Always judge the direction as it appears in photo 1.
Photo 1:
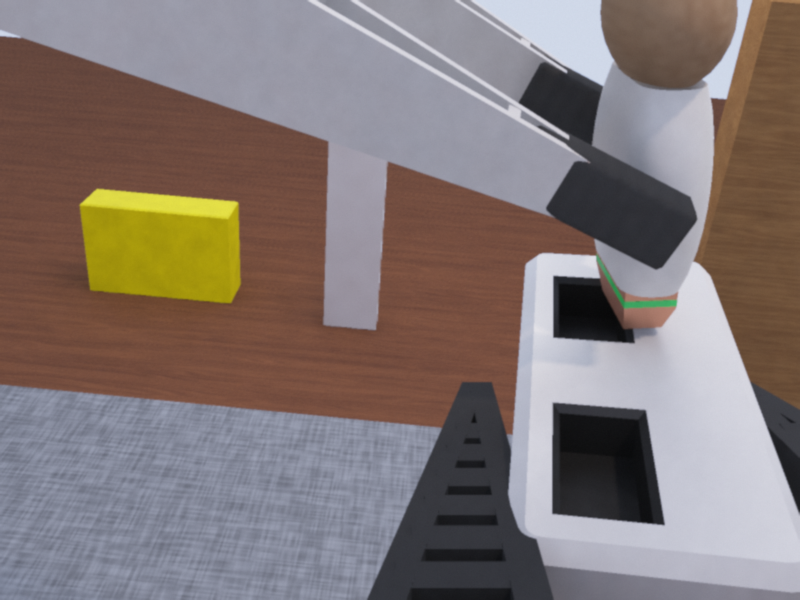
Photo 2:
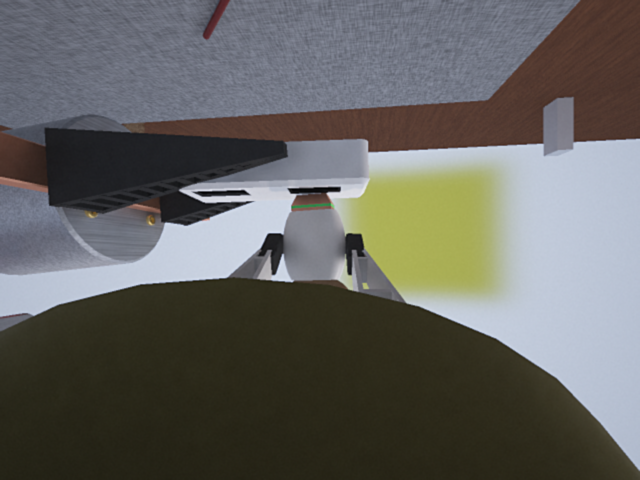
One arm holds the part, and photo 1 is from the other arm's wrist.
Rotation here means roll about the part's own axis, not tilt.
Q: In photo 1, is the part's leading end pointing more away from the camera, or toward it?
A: Away
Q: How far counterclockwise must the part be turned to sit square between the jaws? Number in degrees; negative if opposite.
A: -11
